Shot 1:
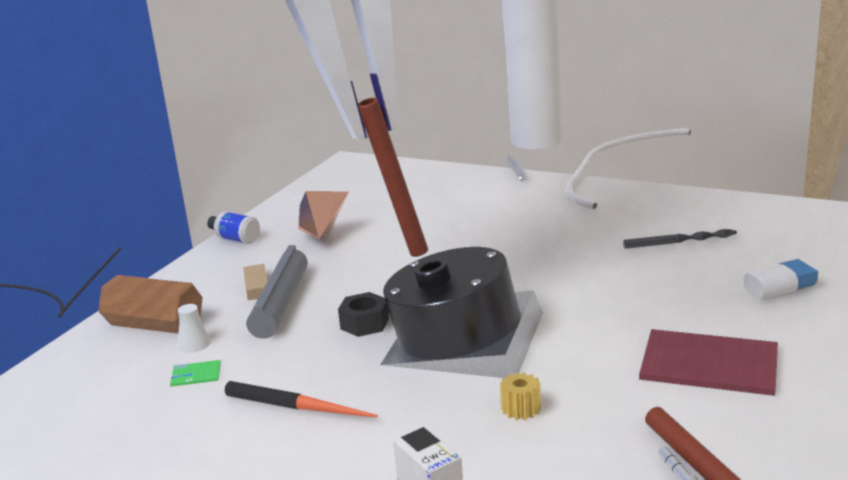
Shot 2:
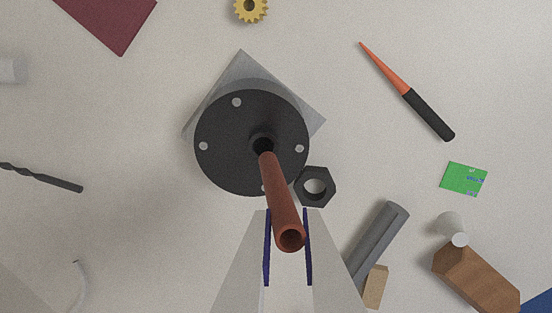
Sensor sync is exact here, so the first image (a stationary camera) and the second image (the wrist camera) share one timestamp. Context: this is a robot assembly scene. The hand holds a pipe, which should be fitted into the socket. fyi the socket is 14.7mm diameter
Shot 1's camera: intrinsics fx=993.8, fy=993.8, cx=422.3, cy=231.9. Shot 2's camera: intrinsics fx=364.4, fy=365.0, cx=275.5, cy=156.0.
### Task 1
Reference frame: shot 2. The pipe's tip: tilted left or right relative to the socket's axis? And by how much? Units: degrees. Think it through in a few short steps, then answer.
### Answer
Tip at (267, 160)
50 mm back along its center line: (275, 185)
If it were straight, that would be at (268, 195)
The difference has a component of 6.6 px right
At about 1.75 px/mm, that's 6.6 / 1.75 = 3.8 mm
Its tail end leans asin(3.8 / 50) = 4° that way, so its tip points left
So: left, 4 degrees
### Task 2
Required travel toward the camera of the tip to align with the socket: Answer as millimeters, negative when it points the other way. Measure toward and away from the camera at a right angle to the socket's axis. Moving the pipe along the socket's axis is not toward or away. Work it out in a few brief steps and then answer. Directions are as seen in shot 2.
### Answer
Shot 2: tip at (267, 160), socket at (263, 147)
Shot 1: tip at (419, 251), socket at (430, 266)
Let g be the gap along the axis, d the offset away from shot 2's camera, and s the offset to the right in shot 2
s ≈ 3.0 mm
In shot 2 it looks 9.0 mm out along the axis: 0.37 g + 0.93 d - 0.01 s = 9.0
In shot 1 it looks 11.6 mm out along the axis: 0.93 g + 0.36 d - 0.09 s = 11.6
Solving: g = 10.6 mm, d = 5.5 mm
So: 5.5
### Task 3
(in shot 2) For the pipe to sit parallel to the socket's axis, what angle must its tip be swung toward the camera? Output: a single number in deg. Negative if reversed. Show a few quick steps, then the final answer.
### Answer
Tip at (267, 160)
50 mm back along its center line: (275, 185)
If it were straight, that would be at (268, 195)
The difference has a component of 9.8 px toward the camera
At about 1.55 px/mm, that's 9.8 / 1.55 = 6.3 mm
Its tail end leans asin(6.3 / 50) = 7° that way, so its tip points away from the camera
So: 7
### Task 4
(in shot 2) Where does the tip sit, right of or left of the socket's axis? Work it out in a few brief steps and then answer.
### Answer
Tip at (267, 160), socket at (263, 147)
Gap along the axis ≈ 10.7 mm
Pushed straight in, it lands at (267, 154)
Its miss has a component of 4.1 px right
Scale that way ≈ 1.38 px/mm
Offset = 4.1 / 1.38 = 3.0 mm
So: right
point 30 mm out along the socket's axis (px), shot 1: (418, 225)
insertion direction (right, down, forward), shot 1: [0.26, 0.90, 0.34]
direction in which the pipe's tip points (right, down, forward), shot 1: [0.29, 0.83, 0.47]
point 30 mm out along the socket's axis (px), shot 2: (263, 164)
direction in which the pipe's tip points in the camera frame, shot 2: [-0.11, -0.27, 0.96]
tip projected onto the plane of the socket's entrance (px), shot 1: (423, 265)
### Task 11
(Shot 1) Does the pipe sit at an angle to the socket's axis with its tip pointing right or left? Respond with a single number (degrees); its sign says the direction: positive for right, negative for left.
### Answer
2
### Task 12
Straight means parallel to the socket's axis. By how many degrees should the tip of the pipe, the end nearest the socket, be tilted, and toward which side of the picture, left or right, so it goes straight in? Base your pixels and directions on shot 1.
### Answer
2° to the left
